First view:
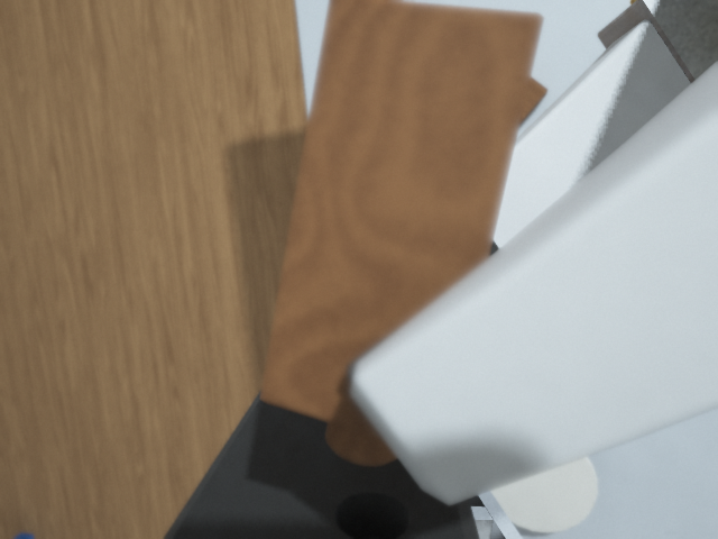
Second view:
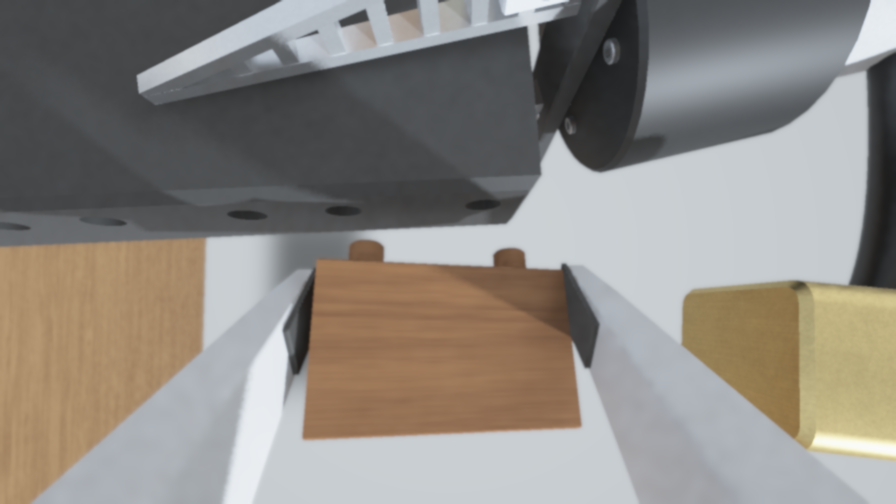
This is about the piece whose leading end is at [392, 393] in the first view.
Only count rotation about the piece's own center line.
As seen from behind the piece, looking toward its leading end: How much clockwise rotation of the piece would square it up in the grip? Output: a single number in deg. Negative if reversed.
-12
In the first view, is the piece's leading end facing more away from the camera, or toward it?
Away
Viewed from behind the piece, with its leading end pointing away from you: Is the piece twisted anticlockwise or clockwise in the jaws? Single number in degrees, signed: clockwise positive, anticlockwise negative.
+12
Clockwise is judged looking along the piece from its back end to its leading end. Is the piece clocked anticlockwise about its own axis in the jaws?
No
